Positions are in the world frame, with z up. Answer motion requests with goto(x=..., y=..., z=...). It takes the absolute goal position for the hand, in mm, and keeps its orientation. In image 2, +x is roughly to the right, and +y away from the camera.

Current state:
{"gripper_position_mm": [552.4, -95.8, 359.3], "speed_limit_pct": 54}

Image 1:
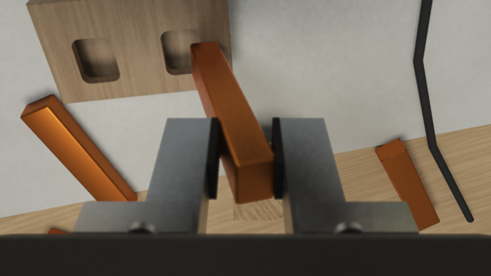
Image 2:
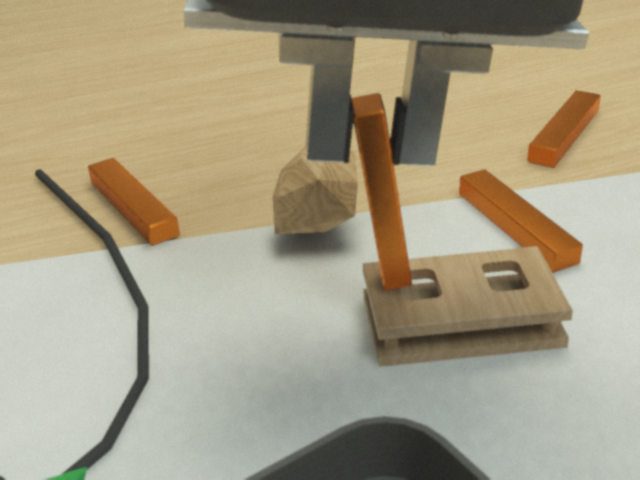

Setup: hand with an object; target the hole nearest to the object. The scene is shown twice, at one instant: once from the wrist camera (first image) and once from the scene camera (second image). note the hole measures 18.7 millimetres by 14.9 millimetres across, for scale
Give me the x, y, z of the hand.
[552.4, -95.8, 359.3]
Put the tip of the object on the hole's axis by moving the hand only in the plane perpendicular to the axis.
goto(x=560.9, y=-97.0, z=359.3)
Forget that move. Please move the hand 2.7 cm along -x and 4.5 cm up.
goto(x=525.4, y=-95.8, z=404.3)
